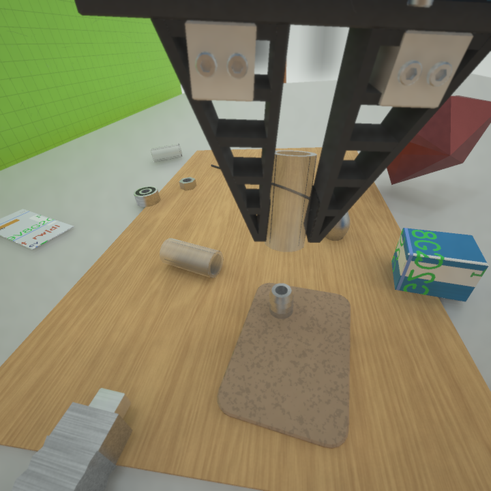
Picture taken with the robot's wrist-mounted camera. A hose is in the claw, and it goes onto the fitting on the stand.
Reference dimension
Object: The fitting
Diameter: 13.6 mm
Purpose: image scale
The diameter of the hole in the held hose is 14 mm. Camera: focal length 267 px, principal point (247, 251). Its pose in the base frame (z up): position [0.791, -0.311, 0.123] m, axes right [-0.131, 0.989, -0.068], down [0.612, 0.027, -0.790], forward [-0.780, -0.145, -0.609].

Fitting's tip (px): (281, 290)
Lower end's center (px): (284, 243)
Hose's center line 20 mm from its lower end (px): (288, 202)
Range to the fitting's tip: 14.6 cm
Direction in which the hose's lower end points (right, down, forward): [-0.03, 0.89, 0.45]
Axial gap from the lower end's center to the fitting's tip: 29.7 mm
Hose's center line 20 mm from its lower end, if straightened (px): (284, 205)
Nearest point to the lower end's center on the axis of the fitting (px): (282, 245)
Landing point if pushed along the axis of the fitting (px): (283, 287)

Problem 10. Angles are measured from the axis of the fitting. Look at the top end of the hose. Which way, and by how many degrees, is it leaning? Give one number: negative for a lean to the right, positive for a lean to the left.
-4°

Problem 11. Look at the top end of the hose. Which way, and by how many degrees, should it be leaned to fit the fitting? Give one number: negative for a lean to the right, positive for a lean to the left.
+4°

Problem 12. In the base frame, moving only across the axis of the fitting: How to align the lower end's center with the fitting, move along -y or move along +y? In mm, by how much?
0.9 mm -y

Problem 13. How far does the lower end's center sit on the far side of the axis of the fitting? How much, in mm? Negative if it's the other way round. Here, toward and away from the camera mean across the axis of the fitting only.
+2.1

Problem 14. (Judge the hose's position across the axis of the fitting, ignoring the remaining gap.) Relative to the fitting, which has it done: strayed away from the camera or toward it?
away

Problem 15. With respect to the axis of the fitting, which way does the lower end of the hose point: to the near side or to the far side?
Near side

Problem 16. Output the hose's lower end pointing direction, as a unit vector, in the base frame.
[0.19, -0.07, -0.98]

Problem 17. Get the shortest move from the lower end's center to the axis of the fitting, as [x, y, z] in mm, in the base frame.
[2.1, -0.9, 0.0]

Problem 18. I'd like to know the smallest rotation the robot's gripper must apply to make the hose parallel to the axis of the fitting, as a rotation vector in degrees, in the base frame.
[4, 11, 0]
